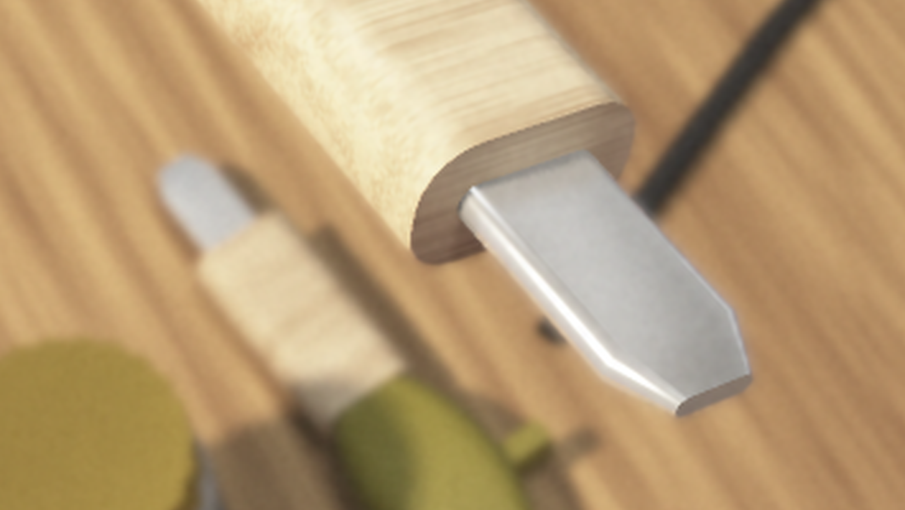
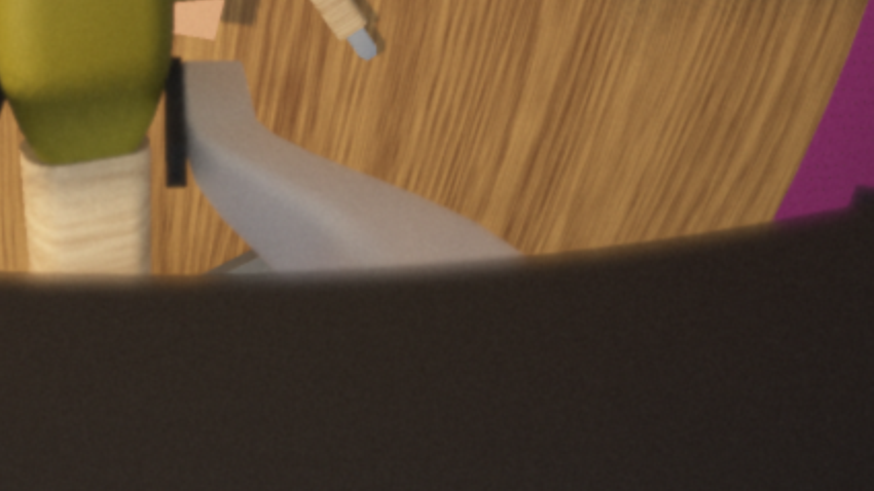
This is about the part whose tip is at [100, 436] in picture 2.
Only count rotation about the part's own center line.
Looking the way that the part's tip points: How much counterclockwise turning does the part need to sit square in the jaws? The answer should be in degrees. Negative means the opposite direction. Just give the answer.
-20
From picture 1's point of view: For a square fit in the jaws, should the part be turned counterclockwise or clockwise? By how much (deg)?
20° counterclockwise
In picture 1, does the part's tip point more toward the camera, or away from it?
toward
